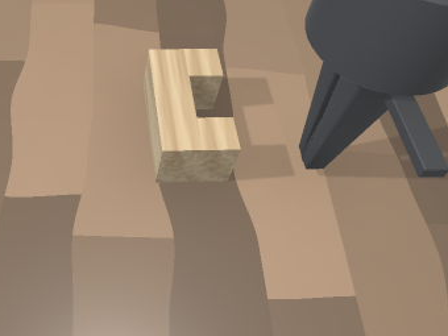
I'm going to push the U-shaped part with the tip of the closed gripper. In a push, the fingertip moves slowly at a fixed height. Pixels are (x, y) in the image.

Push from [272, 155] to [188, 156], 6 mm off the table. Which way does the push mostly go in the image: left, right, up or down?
left

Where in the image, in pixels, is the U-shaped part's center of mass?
[182, 113]

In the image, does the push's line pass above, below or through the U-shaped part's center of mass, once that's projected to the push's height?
Below it

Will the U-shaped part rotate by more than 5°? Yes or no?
Yes
